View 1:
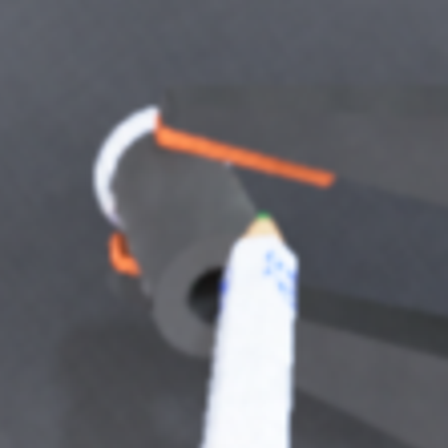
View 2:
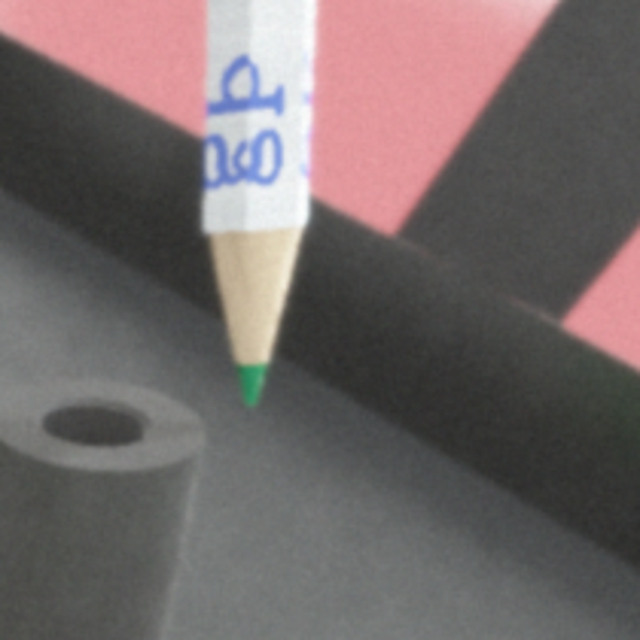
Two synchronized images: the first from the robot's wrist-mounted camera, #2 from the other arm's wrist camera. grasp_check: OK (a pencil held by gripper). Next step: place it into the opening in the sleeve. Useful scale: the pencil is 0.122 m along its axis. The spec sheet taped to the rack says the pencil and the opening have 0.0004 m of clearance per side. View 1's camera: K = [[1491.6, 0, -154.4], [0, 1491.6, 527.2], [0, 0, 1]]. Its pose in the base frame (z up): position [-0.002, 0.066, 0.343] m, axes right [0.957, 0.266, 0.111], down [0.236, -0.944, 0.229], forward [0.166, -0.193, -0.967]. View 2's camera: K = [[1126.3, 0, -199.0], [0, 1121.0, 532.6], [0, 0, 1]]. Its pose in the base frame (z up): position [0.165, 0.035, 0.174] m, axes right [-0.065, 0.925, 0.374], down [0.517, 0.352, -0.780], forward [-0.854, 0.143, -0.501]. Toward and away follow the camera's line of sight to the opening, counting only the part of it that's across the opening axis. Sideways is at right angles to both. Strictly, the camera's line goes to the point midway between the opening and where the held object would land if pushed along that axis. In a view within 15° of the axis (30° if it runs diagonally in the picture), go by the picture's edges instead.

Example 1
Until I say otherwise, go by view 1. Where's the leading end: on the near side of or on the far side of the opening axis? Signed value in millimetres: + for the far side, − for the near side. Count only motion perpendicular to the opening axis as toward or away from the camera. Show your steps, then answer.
View 1: leading end at [264, 216], opening at [221, 297]
View 2: leading end at [250, 403], opening at [93, 420]
Let g be the gap along the axis, d the offset away from view 1's camera, and s the offset to the right in view 1
s ≈ 9.7 mm
In view 1 it looks -7.4 mm out along the axis: 0.49 g + 0.87 d - 0.04 s = -7.4
In view 2 it looks 2.9 mm out along the axis: 0.91 g - 0.37 d - 0.21 s = 2.9
Solving: g = 1.7 mm, d = -9.0 mm
=> -9.0
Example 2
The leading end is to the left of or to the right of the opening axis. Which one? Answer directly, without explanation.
Right
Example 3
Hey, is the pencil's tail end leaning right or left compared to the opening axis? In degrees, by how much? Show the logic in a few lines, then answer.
Leading end at [264, 216]
50 mm back along its center line: [247, 410]
If it were straight, that would be at [373, 408]
The difference has a component of 113.2 px left
At about 9.9 px/mm, that's 113.2 / 9.9 = 11.4 mm
Its tail end leans asin(11.4 / 50) = 13° that way, so its leading end points right
=> 13° left
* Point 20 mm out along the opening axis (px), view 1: [253, 368]
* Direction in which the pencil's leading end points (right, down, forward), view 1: [0.25, -0.58, 0.78]
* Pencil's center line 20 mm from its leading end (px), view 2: [256, 162]
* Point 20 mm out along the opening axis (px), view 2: [125, 191]
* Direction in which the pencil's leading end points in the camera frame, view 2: [0.09, 0.95, 0.29]
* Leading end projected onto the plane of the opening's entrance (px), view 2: [246, 421]
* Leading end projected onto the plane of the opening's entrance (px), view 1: [261, 210]
